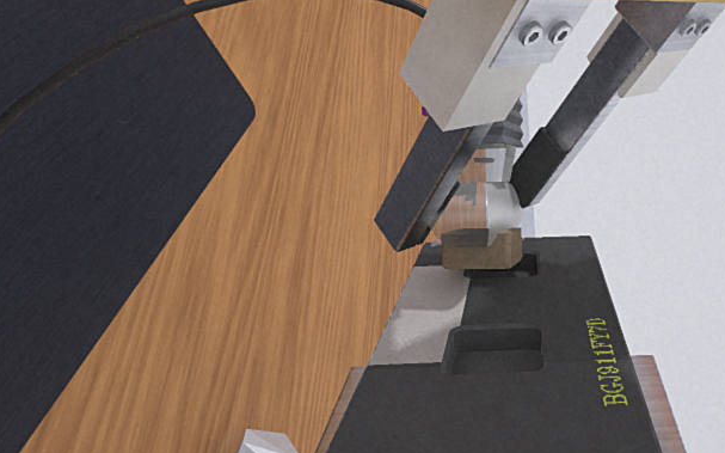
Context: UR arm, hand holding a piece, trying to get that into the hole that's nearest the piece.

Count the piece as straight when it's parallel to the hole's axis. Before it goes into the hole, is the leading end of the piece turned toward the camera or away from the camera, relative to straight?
toward
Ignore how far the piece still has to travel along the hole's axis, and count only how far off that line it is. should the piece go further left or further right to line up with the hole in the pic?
further right
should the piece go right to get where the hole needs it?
yes
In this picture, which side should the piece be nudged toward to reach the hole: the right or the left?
It should be nudged toward the right.
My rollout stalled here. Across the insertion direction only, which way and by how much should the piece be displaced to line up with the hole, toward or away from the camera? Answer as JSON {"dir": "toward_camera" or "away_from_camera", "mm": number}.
{"dir": "away_from_camera", "mm": 7}
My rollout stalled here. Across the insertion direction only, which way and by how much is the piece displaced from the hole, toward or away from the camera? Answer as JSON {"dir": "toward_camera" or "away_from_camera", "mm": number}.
{"dir": "toward_camera", "mm": 7}
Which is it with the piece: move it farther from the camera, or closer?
Move it farther from the camera, 7 mm.
